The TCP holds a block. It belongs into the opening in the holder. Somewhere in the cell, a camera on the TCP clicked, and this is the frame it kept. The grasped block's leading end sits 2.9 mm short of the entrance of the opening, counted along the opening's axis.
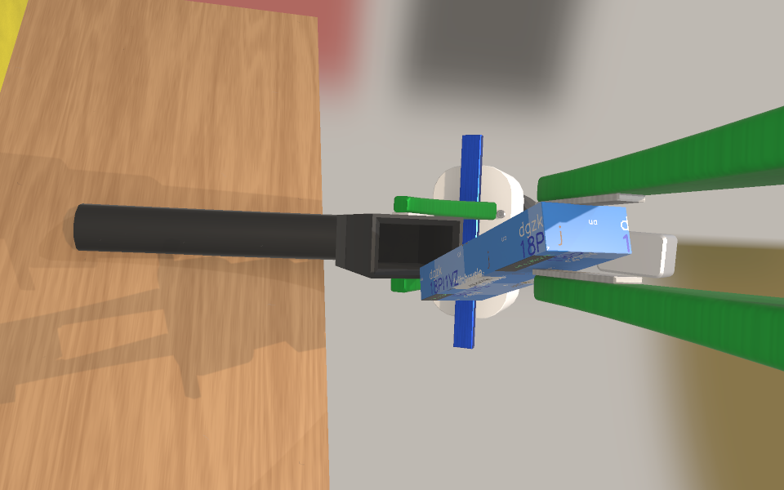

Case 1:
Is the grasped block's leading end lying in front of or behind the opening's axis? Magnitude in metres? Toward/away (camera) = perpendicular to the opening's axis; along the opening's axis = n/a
0.0146 m behind

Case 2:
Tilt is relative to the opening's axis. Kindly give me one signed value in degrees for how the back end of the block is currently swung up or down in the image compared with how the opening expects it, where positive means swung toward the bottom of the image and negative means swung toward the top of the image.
-15°

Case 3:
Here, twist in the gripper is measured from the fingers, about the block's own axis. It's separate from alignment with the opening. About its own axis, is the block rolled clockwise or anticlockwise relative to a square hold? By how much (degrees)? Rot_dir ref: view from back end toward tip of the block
0°
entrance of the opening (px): [417, 247]
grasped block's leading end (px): [450, 284]
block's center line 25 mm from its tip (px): [480, 272]
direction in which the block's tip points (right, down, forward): [-0.30, 0.22, 0.93]
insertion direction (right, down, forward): [-0.30, -0.04, 0.95]
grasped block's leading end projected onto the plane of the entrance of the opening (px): [447, 283]
